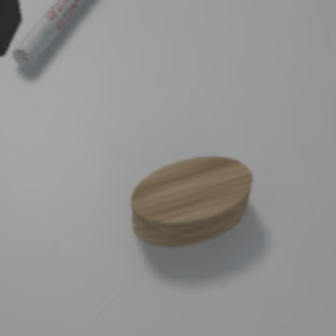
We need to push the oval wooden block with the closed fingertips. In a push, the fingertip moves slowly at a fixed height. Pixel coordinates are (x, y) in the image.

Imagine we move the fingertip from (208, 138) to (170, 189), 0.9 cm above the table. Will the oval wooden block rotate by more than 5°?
Yes
